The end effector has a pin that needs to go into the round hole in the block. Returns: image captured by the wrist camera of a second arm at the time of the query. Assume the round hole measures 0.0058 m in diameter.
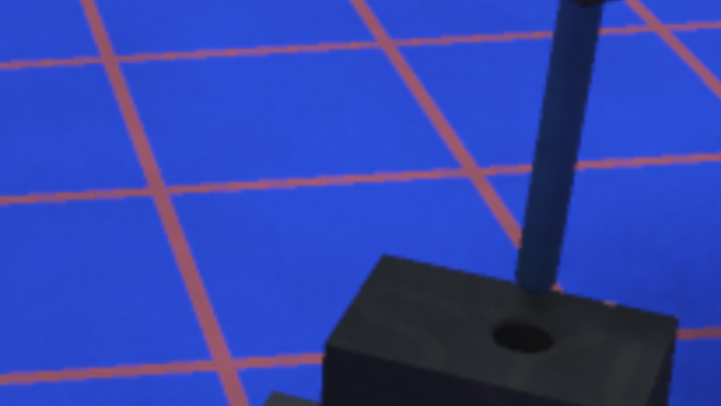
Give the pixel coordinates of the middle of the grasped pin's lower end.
(533, 291)

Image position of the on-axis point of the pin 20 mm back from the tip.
(562, 118)

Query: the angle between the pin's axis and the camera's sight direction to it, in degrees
57.4

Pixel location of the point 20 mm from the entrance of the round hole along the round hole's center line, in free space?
(540, 153)

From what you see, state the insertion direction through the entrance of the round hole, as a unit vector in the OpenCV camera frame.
[0.03, 0.92, 0.39]

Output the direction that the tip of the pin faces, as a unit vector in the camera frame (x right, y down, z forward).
[-0.01, 0.89, 0.45]

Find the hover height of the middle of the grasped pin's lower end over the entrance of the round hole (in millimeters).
1

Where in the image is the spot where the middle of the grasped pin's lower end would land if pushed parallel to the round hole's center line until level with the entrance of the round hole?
(532, 302)

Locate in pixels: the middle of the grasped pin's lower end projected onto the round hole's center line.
(524, 323)

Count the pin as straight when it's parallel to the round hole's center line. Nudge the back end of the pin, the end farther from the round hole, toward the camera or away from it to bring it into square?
Away from it

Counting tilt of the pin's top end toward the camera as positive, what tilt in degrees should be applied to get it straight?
-2.8°

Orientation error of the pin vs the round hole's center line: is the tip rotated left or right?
left

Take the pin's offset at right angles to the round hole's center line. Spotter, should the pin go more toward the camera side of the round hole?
Yes
